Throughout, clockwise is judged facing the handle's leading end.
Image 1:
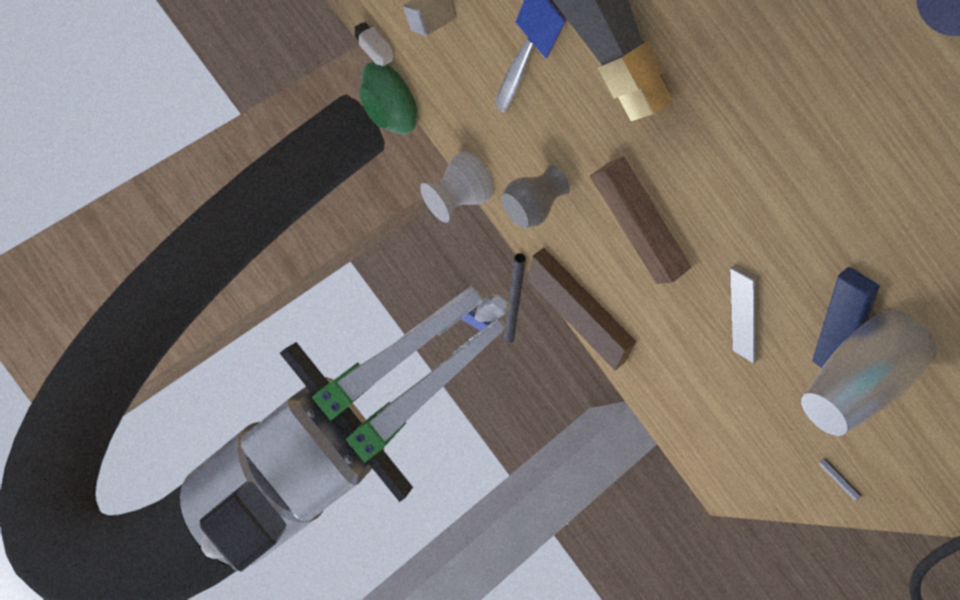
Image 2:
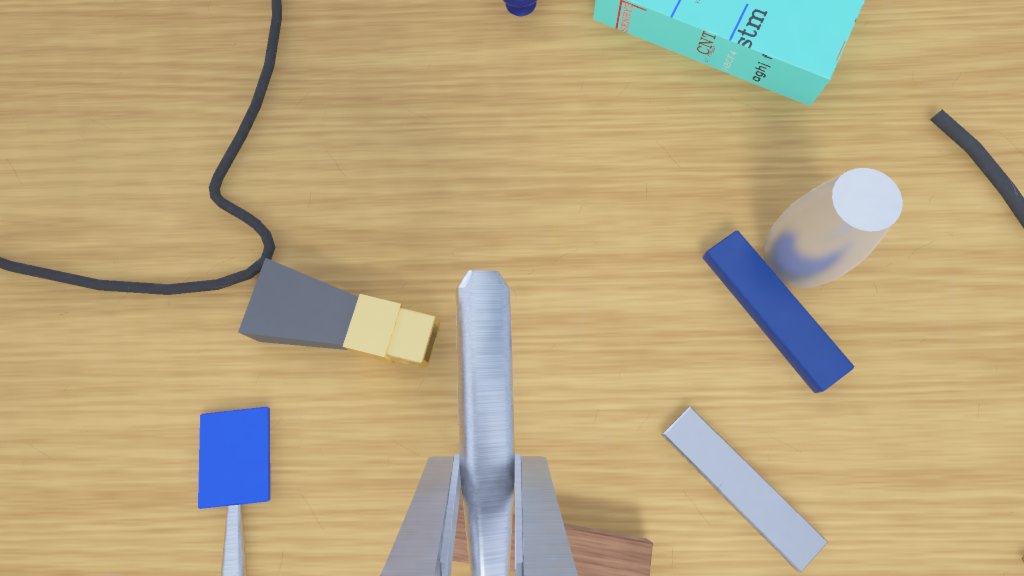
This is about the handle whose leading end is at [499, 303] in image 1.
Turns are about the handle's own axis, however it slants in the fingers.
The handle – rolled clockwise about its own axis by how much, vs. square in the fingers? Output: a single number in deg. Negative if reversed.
-20.1
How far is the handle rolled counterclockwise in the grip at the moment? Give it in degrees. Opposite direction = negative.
+20.1
